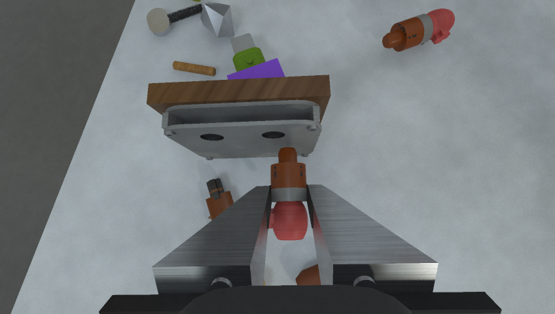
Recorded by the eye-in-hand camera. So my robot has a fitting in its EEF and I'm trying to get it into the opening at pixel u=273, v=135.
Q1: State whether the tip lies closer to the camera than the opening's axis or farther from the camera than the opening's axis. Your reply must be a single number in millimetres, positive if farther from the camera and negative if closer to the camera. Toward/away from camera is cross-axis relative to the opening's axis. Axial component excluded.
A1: 13.7
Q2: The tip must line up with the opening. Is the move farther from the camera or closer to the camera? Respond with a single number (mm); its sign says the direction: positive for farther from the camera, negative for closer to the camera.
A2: -13.7
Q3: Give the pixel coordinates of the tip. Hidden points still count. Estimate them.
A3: [287, 148]
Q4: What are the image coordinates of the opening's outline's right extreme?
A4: [285, 134]
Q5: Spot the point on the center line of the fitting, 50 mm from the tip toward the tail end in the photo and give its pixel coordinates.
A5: [290, 238]
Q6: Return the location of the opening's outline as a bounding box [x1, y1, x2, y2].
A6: [261, 131, 285, 138]
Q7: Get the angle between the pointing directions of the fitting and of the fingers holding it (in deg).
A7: 60.6 deg
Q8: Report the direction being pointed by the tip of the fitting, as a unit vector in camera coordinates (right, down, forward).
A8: [-0.02, -0.98, 0.21]
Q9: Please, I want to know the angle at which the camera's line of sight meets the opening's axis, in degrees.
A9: 72.3 deg
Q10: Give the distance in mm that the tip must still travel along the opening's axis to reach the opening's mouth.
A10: 4.4 mm
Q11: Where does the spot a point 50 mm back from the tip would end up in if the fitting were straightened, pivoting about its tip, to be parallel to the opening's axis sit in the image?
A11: [290, 238]
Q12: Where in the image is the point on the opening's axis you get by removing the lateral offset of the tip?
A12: [273, 142]
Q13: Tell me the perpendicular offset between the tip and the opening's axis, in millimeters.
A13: 15.7 mm
